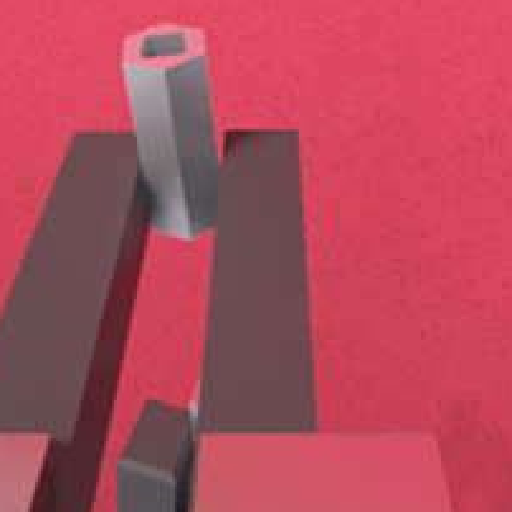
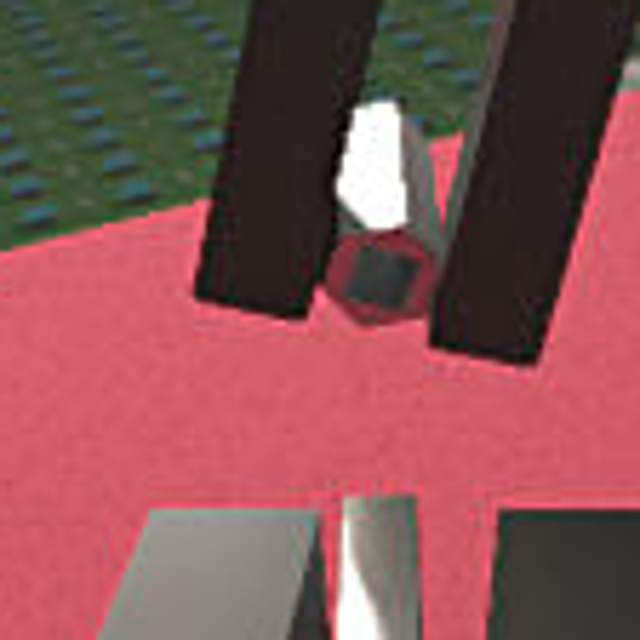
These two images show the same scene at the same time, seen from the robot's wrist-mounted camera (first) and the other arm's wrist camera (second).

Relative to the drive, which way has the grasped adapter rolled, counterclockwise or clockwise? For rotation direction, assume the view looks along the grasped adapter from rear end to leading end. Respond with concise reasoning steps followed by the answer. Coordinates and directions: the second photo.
Across its leading end, its midline runs from x=328, y=262 to x=434, y=294
Matched to the drive, that would run from x=325, y=281 to x=438, y=274
So it's rolled about 23° counterclockwise
So: counterclockwise
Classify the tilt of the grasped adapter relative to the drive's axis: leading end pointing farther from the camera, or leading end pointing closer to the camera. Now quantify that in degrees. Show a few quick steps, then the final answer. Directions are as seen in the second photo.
Leading end at x=382, y=278
30 mm back along its center line: x=375, y=162
If it were straight, that would be at x=382, y=173
The difference has a component of 11.0 px closer to the camera
At about 7.62 px/mm, that's 11.0 / 7.62 = 1.4 mm
Its rear end leans asin(1.4 / 30) = 3° that way, so its leading end points farther from the camera
So: 3 deg farther
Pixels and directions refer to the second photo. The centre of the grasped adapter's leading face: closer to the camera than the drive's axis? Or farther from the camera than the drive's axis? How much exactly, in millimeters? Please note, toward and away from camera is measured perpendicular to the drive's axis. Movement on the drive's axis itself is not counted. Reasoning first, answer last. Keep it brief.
The second photo: leading end at x=382, y=278, drive at x=381, y=527
The first photo: leading end at x=189, y=212, drive at x=209, y=393
Let g be the gap along the axis, d the offset away from the second photo's camera, and s the offset to the right in the second photo
s ≈ 0.0 mm
In the second photo it looks 26.3 mm out along the axis: 0.55 g - 0.84 d = 26.3
In the first photo it looks 27.8 mm out along the axis: 0.63 g + 0.73 d - 0.28 s = 27.8
Solving: g = 45.7 mm, d = -1.4 mm
So: 1.4 mm closer
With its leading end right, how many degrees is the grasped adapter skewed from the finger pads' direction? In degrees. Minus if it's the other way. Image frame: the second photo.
3
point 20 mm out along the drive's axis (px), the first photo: x=202, y=318
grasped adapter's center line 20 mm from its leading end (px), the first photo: x=174, y=115
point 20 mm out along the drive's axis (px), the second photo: x=382, y=409
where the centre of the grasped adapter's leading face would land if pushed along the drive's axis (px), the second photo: x=381, y=513
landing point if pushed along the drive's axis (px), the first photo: x=207, y=399
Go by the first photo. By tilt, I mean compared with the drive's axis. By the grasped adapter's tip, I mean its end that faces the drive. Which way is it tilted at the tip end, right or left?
right
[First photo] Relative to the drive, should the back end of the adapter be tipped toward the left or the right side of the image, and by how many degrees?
Toward the right side, 2 degrees
